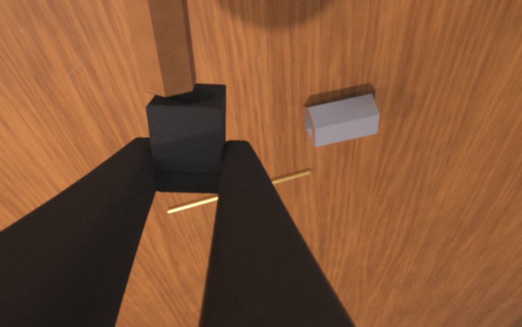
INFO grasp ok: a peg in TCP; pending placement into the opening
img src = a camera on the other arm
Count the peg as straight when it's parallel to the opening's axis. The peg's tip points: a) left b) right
b

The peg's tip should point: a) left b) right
a

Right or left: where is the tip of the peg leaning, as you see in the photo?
right

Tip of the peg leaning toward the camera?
No

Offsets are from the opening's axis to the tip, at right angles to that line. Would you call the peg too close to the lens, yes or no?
Yes

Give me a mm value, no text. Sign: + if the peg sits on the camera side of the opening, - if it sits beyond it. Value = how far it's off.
4.3

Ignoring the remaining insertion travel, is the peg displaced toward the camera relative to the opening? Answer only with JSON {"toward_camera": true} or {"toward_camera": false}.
{"toward_camera": true}

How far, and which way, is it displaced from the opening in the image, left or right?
4.3 mm left
